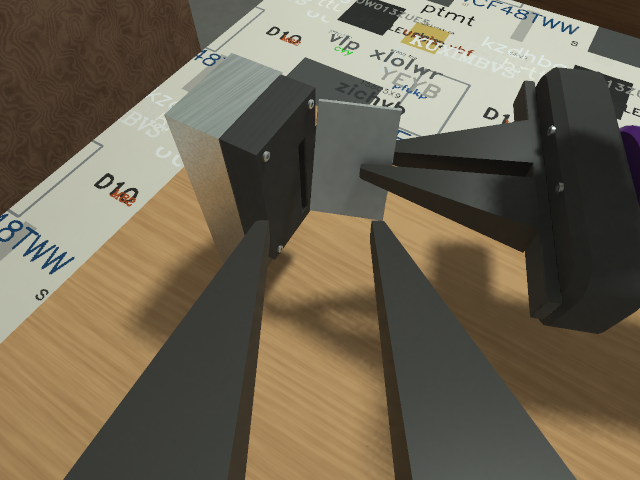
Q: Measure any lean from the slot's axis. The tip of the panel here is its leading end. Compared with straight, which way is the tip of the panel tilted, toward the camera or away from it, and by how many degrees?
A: Toward the camera, 12°
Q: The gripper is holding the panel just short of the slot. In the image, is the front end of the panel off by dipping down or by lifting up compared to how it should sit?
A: down
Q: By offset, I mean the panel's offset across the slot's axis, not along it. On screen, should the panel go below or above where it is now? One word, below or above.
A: below
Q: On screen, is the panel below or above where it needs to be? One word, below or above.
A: above
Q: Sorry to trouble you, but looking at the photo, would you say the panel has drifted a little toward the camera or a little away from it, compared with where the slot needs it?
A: toward
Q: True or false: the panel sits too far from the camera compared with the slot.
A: False
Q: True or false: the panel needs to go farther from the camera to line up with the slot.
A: True
